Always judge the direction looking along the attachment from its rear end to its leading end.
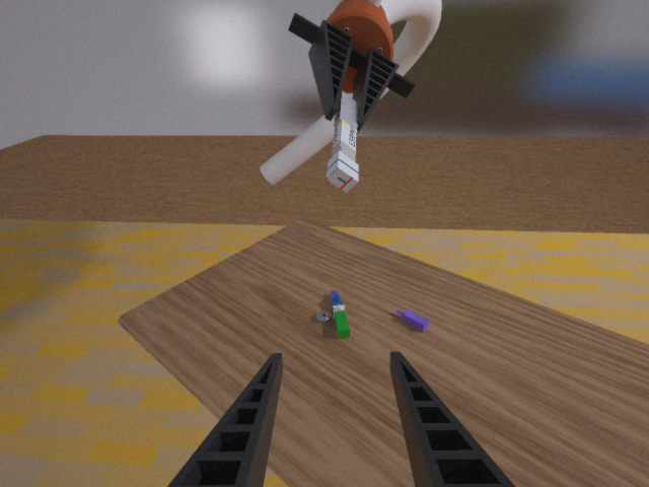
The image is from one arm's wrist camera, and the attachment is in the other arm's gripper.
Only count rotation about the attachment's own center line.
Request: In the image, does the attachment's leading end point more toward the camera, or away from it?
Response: toward
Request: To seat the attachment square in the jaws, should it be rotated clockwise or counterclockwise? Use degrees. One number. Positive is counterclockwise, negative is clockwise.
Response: -11
